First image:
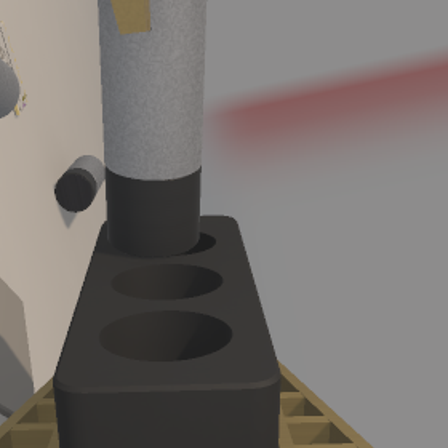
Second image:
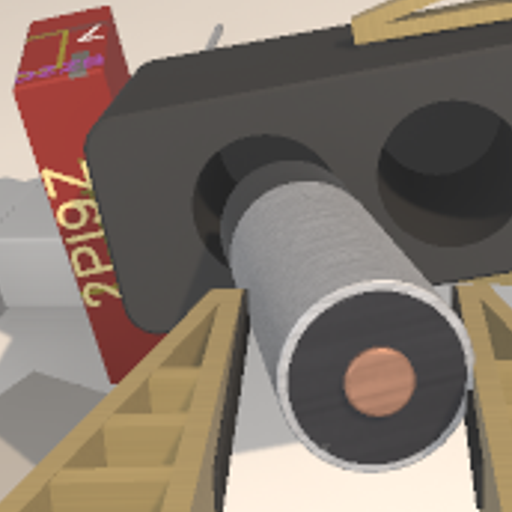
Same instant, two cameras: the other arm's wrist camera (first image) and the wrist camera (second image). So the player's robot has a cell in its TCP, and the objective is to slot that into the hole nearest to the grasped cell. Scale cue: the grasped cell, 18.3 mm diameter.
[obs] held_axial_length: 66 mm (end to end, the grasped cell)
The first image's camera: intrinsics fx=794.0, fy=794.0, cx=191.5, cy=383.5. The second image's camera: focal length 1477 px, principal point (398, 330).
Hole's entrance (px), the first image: (167, 242)
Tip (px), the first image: (153, 238)
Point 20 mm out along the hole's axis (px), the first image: (164, 140)
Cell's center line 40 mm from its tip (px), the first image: (152, 22)
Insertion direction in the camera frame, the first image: [0.02, 0.90, 0.44]
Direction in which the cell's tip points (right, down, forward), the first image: [-0.02, 0.81, 0.59]
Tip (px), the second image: (289, 228)
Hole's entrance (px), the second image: (267, 208)
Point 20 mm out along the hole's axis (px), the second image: (257, 253)
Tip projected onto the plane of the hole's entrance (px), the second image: (290, 225)
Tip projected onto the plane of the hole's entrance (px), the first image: (153, 246)

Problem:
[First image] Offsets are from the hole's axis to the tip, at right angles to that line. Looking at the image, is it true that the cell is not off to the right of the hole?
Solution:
Yes

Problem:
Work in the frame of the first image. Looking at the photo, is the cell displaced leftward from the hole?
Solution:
Yes

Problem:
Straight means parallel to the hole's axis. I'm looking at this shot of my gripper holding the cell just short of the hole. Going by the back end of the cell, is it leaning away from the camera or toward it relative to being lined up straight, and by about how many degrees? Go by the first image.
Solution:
Toward the camera, 10°

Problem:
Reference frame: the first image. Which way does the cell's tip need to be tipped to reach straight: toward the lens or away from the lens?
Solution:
Toward the lens, by 10°.

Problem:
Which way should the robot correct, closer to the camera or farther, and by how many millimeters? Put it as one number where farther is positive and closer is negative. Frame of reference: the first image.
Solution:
+2.4 mm

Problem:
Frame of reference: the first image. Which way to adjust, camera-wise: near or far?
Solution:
Far.

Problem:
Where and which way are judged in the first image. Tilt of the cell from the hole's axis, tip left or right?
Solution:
Left

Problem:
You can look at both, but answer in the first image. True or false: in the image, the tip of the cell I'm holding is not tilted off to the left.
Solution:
False

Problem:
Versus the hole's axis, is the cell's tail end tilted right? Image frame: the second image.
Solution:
Yes
